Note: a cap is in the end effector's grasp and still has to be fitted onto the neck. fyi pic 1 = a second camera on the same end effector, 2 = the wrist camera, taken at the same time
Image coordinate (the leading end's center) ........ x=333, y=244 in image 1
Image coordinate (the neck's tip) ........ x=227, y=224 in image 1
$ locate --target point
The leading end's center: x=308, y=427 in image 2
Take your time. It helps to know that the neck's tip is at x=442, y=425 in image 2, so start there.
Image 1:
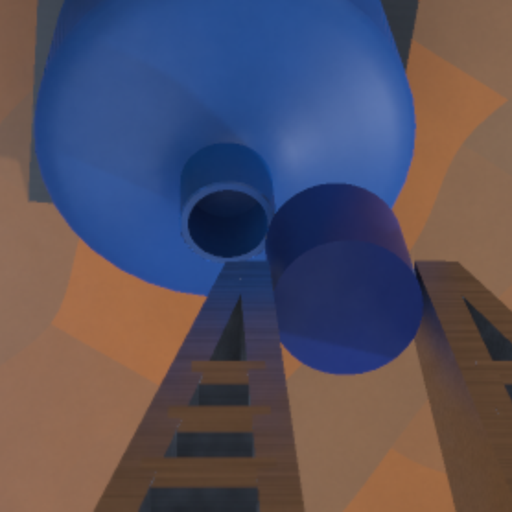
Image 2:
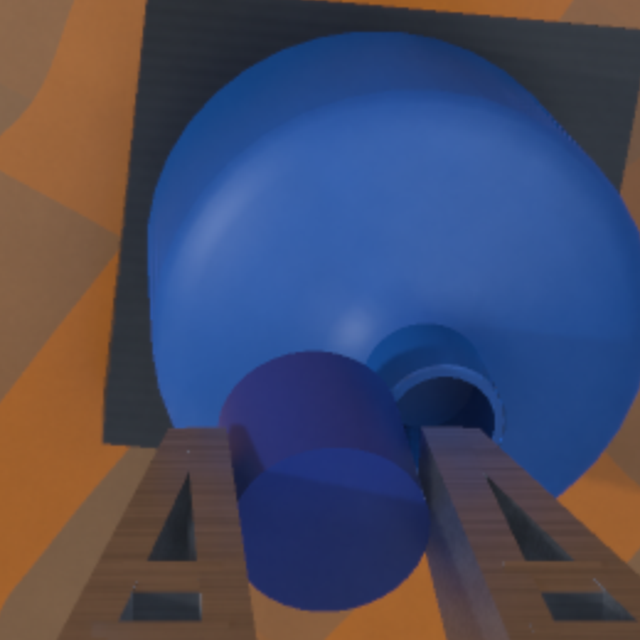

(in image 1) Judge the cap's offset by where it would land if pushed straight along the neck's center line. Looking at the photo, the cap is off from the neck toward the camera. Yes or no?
No
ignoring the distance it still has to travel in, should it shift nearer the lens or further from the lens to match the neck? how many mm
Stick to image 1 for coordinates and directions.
nearer the lens, 2.7 mm
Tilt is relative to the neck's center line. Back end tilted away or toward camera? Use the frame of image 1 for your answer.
toward
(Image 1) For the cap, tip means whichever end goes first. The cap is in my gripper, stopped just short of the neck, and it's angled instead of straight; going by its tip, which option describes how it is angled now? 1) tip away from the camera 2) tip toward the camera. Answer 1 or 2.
1
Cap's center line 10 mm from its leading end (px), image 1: x=342, y=285
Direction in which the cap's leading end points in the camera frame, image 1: [0.01, -0.29, 0.96]
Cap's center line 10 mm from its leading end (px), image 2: x=322, y=494
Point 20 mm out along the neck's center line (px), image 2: x=490, y=539
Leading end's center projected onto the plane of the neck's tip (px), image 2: x=305, y=414
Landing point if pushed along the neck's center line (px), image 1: x=331, y=232
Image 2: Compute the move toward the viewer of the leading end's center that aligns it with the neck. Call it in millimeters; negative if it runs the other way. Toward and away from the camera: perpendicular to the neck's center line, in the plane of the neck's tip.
-5.3
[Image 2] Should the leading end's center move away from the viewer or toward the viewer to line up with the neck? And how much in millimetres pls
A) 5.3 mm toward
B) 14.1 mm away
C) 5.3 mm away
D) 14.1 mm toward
C
